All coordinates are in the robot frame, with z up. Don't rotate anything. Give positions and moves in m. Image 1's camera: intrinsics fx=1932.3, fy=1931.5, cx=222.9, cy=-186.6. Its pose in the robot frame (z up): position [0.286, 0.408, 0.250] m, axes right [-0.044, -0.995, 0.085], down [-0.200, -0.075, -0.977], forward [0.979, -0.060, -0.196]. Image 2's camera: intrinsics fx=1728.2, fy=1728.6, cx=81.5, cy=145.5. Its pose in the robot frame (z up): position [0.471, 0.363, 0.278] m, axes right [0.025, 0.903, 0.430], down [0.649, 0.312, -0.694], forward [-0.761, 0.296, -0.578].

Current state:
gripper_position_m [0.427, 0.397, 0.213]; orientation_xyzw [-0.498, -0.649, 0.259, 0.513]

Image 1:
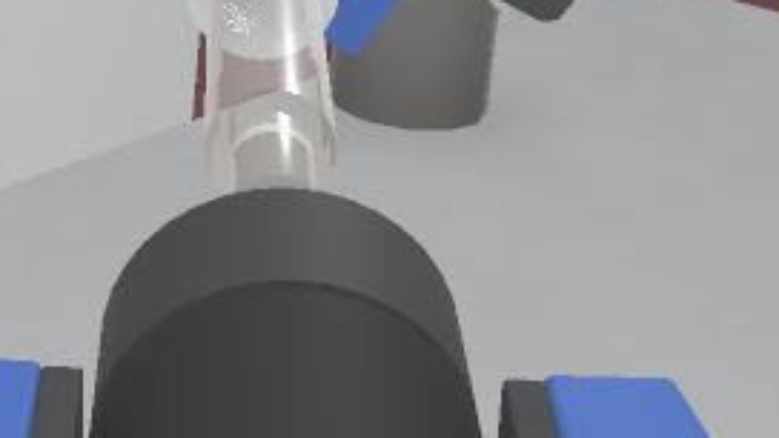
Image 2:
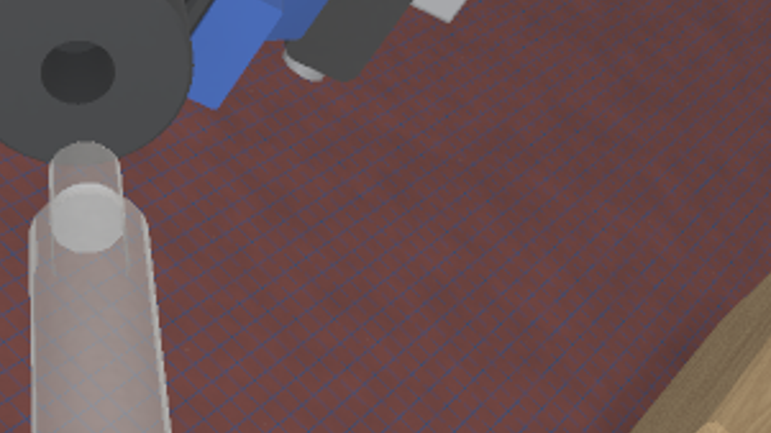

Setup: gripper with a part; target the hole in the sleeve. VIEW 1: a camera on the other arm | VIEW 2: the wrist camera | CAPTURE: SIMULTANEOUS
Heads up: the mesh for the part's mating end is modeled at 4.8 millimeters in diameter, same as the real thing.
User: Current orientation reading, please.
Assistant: [-0.498, -0.649, 0.259, 0.513]
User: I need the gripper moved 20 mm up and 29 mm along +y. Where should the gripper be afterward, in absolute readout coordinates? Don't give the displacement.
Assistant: [0.427, 0.426, 0.233]
